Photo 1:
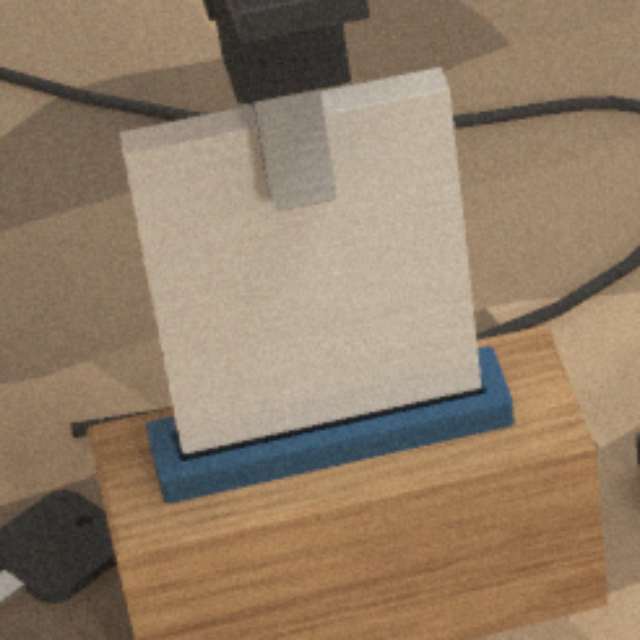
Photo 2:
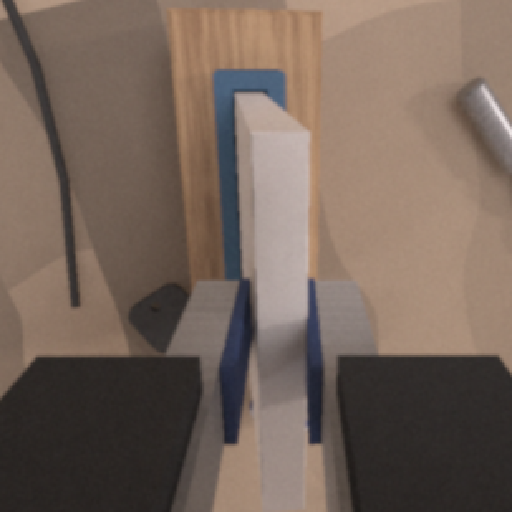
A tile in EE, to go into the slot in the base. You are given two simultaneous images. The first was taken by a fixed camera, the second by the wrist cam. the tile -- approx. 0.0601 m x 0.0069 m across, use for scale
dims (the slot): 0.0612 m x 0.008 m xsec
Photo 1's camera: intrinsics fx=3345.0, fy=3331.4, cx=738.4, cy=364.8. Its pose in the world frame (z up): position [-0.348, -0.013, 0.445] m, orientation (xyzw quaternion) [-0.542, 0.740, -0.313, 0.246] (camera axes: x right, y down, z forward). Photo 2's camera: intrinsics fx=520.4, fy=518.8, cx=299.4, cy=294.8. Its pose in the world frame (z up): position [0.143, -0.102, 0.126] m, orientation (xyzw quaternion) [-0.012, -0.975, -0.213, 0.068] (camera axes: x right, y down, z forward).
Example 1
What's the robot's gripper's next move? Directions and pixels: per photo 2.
It's lined up and straight, so slide it straight in.

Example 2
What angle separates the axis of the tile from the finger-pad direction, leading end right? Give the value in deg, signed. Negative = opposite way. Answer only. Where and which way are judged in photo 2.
-7
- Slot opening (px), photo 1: [329, 412]
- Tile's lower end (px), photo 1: [330, 409]
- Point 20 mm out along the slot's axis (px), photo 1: [318, 338]
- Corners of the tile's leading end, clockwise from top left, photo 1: [177, 431], [473, 365], [481, 388], [183, 454]
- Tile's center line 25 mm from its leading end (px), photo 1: [316, 316]
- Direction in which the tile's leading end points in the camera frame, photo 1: [0.02, 0.73, 0.68]
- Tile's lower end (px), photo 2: [252, 210]
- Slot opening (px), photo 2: [254, 211]
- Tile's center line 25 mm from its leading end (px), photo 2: [258, 239]
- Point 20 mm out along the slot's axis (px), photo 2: [258, 234]
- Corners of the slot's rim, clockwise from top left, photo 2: [233, 91], [266, 91], [270, 310], [243, 312]
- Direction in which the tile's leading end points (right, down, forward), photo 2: [-0.14, -0.41, 0.90]
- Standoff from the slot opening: 0.2 mm
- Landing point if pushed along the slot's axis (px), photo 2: [252, 210]
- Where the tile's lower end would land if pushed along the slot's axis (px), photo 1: [330, 410]
